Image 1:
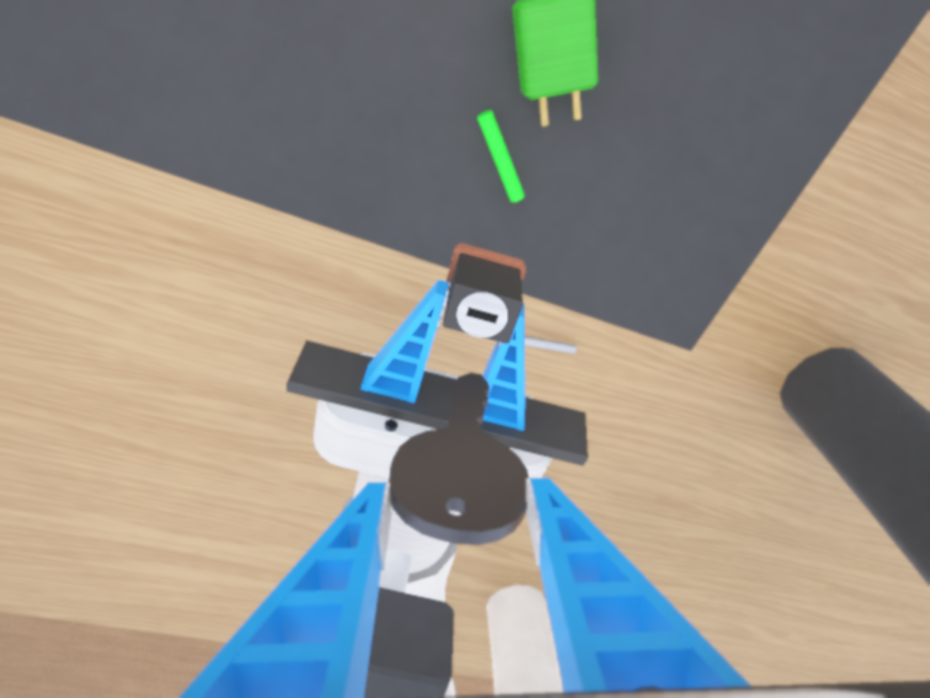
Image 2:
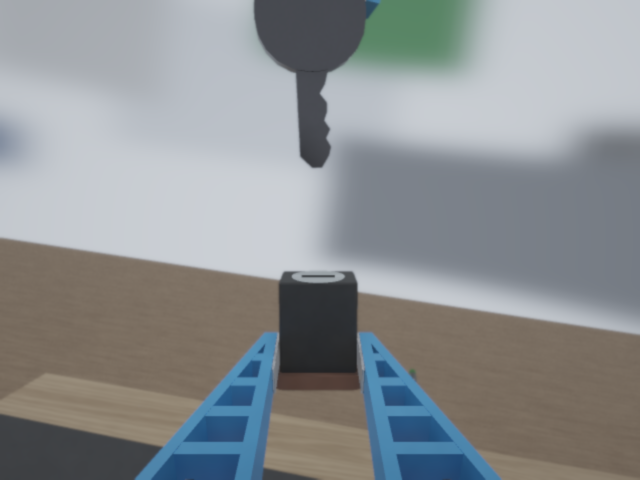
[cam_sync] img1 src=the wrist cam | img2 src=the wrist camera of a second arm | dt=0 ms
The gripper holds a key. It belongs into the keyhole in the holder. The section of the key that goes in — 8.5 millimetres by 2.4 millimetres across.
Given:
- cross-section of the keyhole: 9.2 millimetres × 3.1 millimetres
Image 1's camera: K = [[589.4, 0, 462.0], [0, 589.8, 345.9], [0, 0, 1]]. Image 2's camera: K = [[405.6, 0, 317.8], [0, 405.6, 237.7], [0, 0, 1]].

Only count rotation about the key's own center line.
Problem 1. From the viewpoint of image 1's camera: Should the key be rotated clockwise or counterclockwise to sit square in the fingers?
Counterclockwise

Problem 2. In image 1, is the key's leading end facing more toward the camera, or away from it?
Away
